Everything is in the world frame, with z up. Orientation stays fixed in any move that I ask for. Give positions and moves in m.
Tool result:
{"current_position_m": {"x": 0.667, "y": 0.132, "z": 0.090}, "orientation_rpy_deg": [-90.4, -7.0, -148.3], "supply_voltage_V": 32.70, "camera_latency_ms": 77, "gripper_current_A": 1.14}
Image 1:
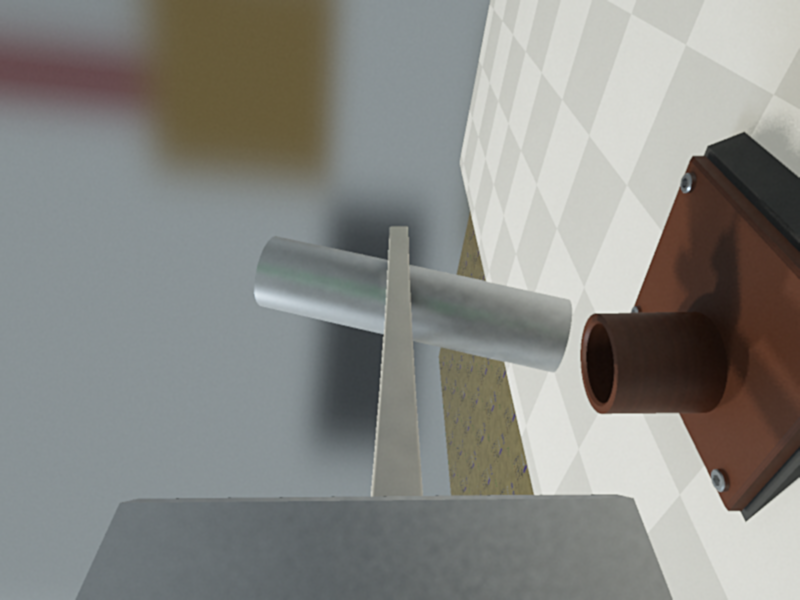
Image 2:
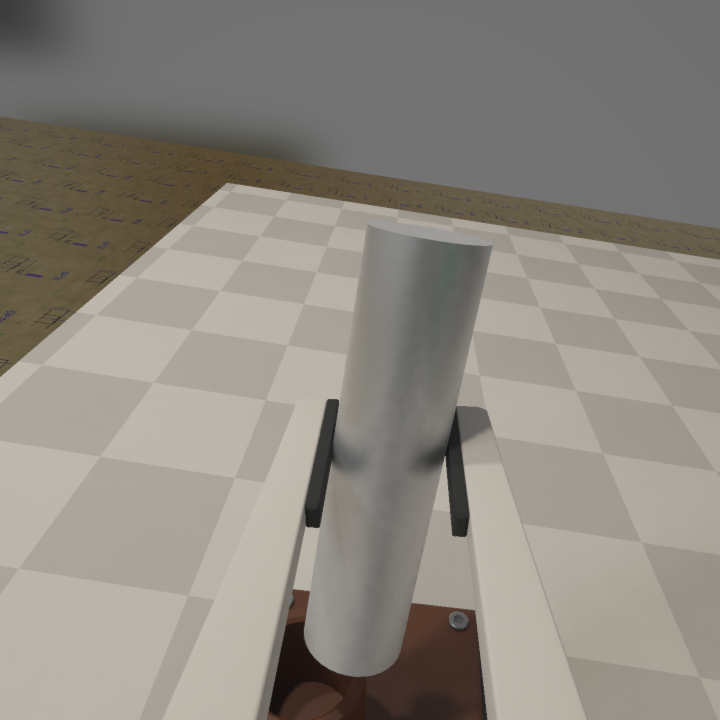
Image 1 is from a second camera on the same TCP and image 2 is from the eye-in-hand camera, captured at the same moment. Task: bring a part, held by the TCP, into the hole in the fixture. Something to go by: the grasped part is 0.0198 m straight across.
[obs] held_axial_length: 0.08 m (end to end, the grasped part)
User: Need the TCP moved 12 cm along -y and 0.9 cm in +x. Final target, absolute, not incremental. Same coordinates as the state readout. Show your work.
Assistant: Now at {"x": 0.667, "y": 0.132, "z": 0.090}
Move by {"x": 0.009, "y": -0.120, "z": 0.000}
x: 0.667 + 0.009 = 0.676
y: 0.132 - 0.120 = 0.012
z: 0.090 + 0.000 = 0.090
Final answer: {"x": 0.676, "y": 0.012, "z": 0.090}
